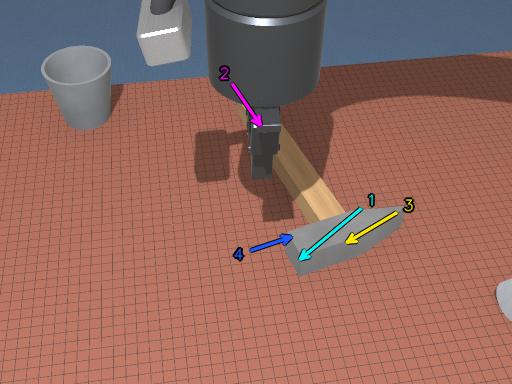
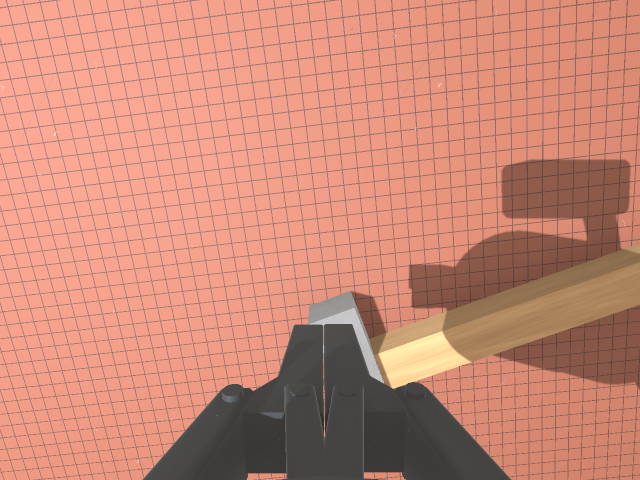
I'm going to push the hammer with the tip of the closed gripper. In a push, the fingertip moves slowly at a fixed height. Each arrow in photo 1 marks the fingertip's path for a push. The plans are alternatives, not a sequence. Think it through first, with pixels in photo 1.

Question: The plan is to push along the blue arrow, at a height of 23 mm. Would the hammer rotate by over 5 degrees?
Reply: Center of mass: [332, 228]
Path: [251, 250] to [290, 237]
The line of the push goes through the center of mass.
That leaves almost no lever to turn it.
Answer: No

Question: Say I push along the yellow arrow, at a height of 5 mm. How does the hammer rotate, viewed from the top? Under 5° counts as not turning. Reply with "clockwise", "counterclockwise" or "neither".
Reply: Center of mass: [332, 228]
Path: [396, 213] to [347, 242]
Looking along the push, its line passes 15 mm left of the center of mass.
Pushing on the left turns it clockwise.
Answer: clockwise
